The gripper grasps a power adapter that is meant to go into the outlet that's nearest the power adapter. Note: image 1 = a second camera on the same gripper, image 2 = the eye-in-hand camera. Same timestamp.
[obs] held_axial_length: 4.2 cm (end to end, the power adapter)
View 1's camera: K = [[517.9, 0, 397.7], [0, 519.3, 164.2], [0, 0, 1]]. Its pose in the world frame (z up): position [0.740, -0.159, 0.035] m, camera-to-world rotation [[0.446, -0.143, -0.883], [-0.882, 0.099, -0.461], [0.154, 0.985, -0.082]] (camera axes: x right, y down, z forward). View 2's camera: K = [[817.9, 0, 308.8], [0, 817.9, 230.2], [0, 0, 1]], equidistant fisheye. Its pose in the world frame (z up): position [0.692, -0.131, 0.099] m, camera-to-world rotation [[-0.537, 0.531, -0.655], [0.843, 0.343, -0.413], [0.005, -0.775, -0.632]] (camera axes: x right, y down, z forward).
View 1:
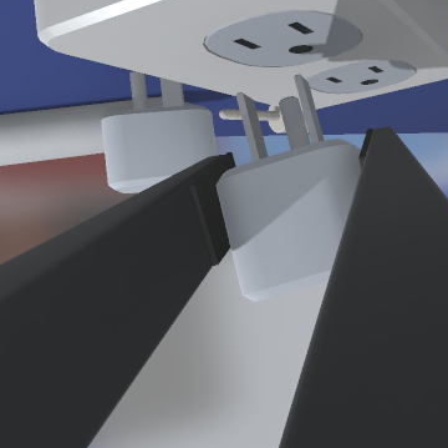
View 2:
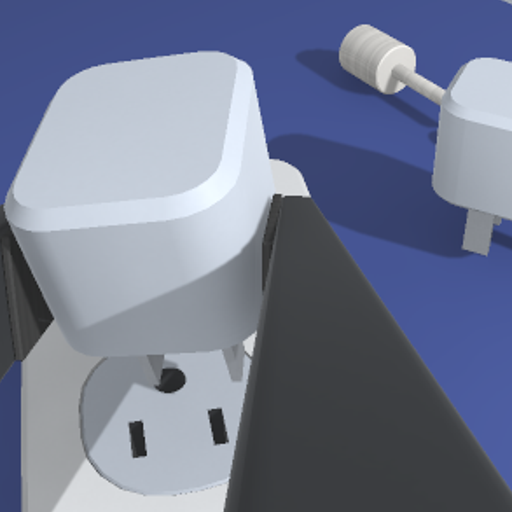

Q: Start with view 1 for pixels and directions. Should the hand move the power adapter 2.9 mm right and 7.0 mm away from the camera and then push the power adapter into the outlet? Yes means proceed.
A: No. That move goes the wrong way. Tilt the power adapter's tail end 7° left and 4° away from the camera, pivoting on its leading end. Twist it 15° counterclockwise, as seen from its tail end. Shift the power adapter 2.9 mm right and 7.0 mm towards the camera. Then slide it straight in.

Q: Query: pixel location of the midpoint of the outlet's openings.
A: (287, 42)

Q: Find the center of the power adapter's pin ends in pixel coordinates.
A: (280, 93)

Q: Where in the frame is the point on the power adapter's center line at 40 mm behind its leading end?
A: (326, 269)

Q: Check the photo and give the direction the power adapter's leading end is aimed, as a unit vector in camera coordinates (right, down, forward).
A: [-0.28, -0.95, 0.13]

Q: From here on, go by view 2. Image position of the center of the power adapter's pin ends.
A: (201, 343)

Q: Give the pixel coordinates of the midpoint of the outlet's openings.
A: (173, 407)

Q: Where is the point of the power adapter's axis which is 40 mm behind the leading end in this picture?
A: (133, 132)

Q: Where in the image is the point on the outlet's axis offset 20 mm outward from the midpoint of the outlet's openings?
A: (158, 319)

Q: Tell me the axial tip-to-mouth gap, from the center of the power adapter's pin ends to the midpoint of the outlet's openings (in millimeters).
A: 8.8 mm

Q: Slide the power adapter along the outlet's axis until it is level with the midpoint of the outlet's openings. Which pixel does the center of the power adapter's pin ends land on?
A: (206, 380)

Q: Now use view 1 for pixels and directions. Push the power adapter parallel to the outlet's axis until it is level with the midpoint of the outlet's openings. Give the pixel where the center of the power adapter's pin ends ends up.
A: (274, 54)

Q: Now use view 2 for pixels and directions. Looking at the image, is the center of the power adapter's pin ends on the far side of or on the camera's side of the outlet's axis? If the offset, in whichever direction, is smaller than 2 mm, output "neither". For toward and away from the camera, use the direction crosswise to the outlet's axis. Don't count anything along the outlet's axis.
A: far side

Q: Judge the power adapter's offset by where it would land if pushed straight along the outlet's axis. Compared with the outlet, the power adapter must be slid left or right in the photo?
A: Left
